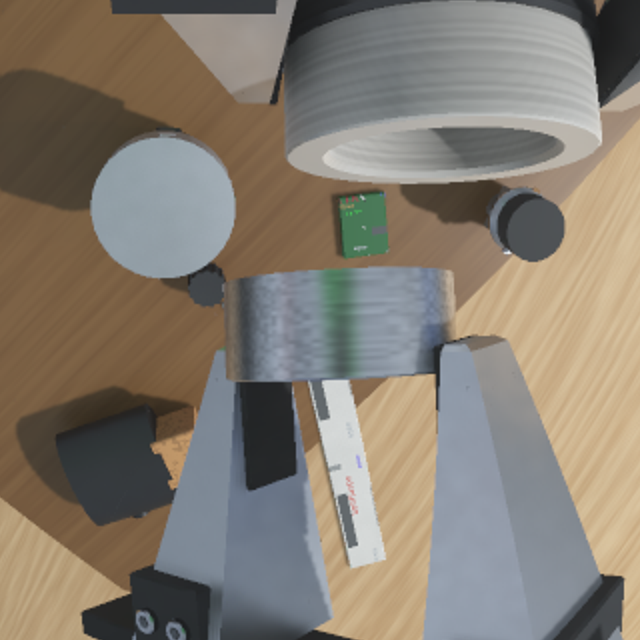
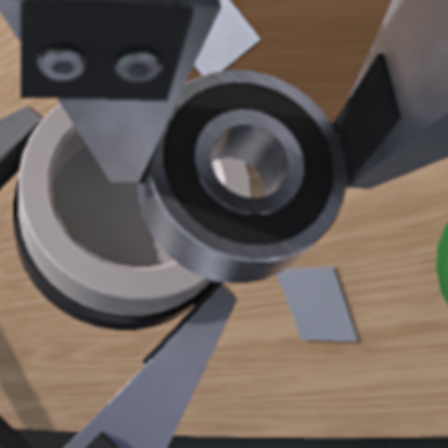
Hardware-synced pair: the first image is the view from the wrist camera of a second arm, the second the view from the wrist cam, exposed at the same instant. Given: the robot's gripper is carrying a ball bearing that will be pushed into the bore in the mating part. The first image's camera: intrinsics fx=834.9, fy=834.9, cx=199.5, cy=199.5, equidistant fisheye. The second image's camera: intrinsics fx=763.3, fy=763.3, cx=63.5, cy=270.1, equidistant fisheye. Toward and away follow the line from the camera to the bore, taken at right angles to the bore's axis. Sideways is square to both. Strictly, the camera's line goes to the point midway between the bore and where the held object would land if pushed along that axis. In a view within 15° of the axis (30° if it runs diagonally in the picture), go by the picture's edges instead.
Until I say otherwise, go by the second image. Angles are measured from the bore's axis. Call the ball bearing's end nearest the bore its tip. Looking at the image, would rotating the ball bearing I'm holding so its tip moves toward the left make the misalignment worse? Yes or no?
No

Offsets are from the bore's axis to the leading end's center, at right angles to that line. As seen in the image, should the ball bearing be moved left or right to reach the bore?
Left

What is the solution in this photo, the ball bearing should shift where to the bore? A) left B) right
A

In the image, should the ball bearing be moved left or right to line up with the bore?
Left

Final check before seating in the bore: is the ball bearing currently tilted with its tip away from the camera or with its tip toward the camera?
It is tilted with its tip 2° away from the camera.
